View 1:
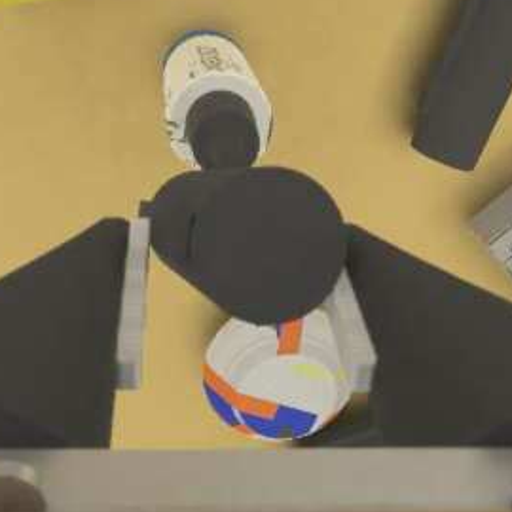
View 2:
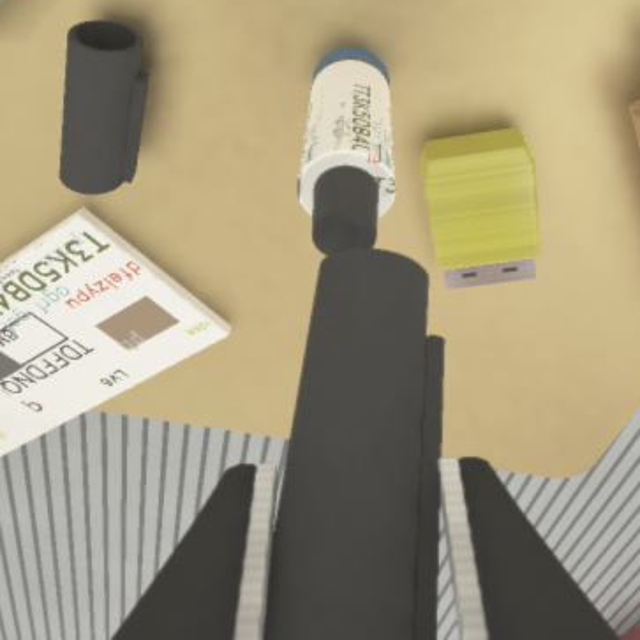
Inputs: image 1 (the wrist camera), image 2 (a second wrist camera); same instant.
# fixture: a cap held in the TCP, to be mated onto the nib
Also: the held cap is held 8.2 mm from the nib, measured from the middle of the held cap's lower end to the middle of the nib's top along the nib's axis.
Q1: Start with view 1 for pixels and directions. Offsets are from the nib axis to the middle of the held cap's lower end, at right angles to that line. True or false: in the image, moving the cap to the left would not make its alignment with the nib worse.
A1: False

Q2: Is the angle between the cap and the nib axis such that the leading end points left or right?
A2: left

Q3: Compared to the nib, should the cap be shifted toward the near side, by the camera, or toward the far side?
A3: Toward the near side, 6.5 mm.

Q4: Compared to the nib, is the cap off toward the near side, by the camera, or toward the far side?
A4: Toward the far side, 6.5 mm.

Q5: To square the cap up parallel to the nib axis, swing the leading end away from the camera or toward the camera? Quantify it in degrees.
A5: toward, 17°

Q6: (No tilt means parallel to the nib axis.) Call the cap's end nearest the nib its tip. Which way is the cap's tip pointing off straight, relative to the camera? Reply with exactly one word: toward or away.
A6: away

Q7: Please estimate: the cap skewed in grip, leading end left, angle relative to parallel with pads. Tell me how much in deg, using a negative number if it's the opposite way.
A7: +8
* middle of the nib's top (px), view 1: (230, 160)
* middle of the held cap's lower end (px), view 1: (199, 223)
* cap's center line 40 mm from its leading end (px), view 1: (263, 244)
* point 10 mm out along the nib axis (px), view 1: (236, 180)
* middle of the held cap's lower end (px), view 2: (374, 272)
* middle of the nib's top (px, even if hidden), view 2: (342, 270)
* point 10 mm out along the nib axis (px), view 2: (340, 318)
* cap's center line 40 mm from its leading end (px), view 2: (336, 615)
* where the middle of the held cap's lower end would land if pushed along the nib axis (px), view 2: (373, 235)
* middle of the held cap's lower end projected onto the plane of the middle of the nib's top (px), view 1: (196, 205)
